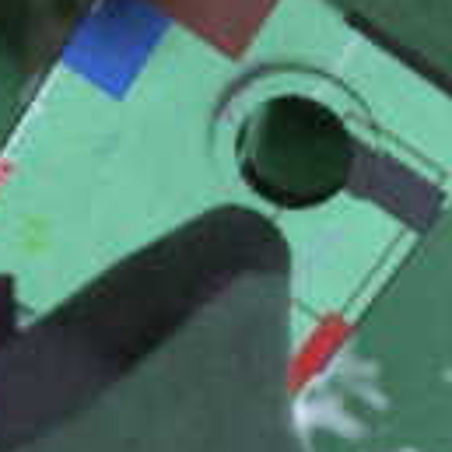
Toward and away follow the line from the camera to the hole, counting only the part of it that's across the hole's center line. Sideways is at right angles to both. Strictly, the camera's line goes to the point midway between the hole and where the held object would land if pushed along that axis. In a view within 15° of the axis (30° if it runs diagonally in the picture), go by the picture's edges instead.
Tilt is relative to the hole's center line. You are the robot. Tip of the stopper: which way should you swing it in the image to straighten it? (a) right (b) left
b
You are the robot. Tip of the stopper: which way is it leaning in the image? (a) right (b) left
a
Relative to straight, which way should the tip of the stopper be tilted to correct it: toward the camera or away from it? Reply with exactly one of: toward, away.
away
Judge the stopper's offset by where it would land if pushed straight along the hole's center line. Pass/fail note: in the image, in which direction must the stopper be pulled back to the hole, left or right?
Left
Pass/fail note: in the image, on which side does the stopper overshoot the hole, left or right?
Right
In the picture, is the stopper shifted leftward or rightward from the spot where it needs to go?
It's shifted rightward.
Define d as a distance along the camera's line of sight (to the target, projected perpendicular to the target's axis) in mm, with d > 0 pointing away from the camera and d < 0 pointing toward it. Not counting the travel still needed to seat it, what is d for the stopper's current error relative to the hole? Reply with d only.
-1.6
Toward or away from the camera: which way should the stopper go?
Away from the camera
